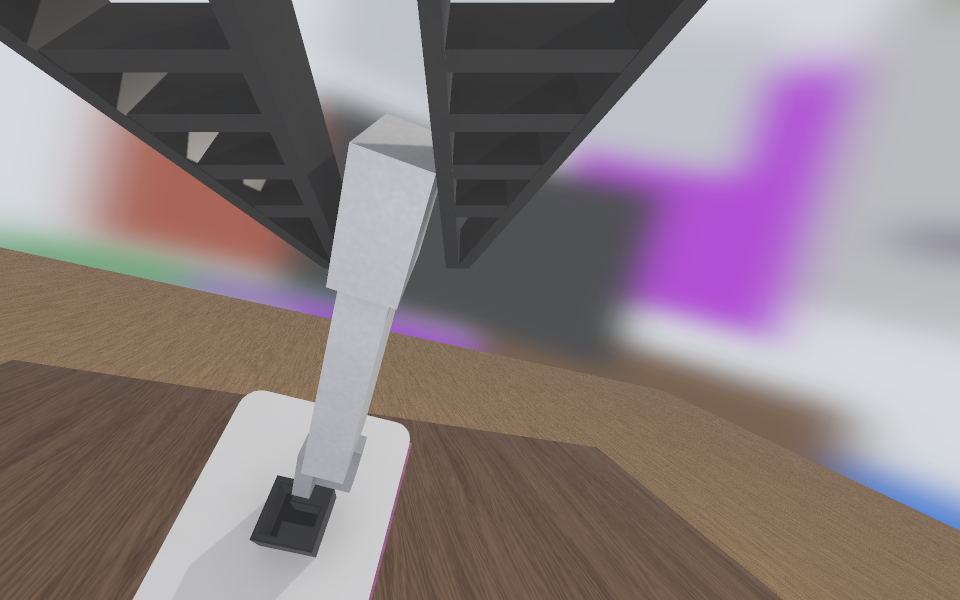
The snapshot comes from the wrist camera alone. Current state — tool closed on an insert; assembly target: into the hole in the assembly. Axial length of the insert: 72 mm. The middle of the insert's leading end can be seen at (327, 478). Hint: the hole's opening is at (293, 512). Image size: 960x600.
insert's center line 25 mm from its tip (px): (345, 402)
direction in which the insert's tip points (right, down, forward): [-0.33, 0.77, 0.55]
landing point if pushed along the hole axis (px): (332, 495)
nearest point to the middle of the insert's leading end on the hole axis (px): (282, 496)
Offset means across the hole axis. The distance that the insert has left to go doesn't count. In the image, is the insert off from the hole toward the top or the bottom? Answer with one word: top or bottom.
top
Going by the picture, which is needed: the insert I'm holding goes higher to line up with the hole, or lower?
lower
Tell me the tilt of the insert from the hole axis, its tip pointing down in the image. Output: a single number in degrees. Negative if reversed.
18
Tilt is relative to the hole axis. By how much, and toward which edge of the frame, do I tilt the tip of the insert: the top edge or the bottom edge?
18° toward the top edge
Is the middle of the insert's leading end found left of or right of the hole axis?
right
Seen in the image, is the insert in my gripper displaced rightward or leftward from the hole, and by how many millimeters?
Rightward, 7.9 mm
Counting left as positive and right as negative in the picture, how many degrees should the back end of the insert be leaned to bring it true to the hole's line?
7°
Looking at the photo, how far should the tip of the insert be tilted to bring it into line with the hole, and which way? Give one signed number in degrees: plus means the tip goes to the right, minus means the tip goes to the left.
7°
